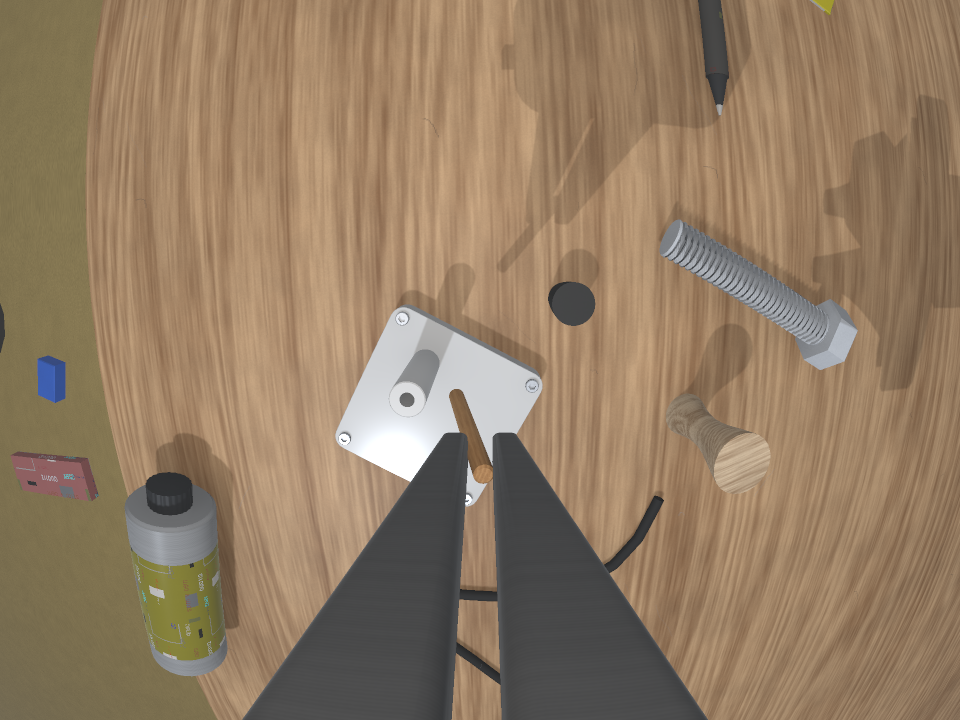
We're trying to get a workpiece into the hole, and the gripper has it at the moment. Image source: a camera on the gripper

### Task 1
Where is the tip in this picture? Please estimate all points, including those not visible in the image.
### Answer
[456, 395]
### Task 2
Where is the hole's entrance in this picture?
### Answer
[407, 399]
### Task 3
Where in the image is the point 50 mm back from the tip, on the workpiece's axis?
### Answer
[478, 460]
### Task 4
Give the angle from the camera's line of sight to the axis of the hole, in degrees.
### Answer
19°
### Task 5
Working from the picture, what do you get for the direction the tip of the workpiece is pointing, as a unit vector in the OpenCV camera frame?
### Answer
[-0.15, -0.26, 0.95]
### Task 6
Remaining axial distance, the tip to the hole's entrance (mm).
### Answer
3.1 mm
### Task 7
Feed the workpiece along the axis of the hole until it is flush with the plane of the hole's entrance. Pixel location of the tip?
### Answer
[456, 392]
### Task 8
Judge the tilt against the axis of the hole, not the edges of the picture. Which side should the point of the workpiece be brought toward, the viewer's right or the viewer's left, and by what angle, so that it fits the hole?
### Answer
The viewer's right, 10°
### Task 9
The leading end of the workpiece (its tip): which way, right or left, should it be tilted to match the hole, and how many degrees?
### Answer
Right, 10°
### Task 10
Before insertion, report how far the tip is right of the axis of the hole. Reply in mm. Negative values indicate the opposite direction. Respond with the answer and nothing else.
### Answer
+15.5
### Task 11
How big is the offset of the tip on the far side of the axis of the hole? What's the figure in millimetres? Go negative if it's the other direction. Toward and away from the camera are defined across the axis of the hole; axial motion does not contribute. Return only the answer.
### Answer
-8.4
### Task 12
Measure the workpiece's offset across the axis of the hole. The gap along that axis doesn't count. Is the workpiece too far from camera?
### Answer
No
